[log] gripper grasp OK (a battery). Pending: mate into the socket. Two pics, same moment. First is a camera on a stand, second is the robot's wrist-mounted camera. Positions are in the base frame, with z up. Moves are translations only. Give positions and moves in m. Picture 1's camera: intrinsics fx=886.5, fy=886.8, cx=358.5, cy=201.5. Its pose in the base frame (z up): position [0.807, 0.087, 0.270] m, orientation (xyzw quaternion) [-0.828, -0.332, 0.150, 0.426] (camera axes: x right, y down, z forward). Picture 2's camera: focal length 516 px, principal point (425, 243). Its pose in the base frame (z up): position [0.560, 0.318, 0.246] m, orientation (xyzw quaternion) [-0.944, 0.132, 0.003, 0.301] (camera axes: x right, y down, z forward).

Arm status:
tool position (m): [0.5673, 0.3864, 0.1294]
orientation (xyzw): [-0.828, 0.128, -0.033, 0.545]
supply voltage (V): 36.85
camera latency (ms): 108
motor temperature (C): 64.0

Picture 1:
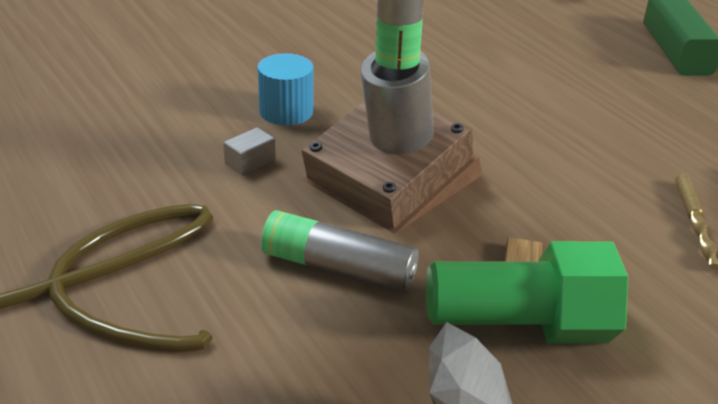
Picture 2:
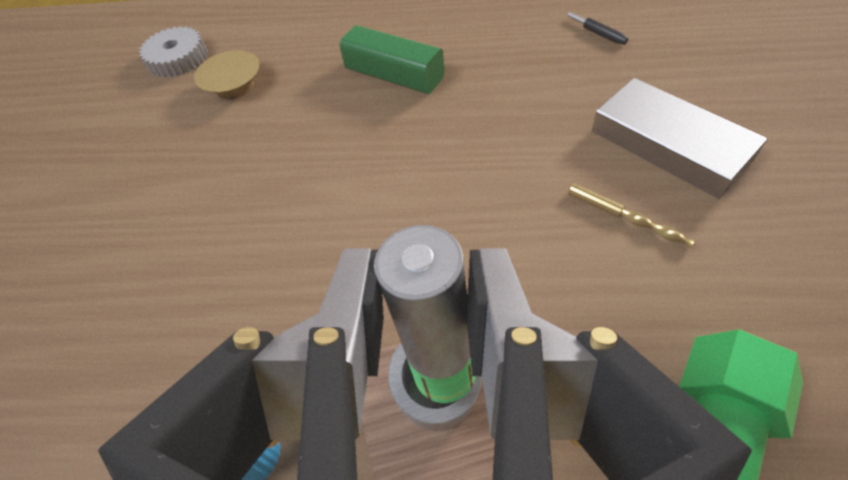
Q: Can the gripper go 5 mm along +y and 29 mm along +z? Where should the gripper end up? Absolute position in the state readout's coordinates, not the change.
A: [0.5673, 0.3914, 0.1584]

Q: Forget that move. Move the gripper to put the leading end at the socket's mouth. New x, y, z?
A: [0.5640, 0.3890, 0.1242]

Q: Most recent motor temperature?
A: 64.0 C
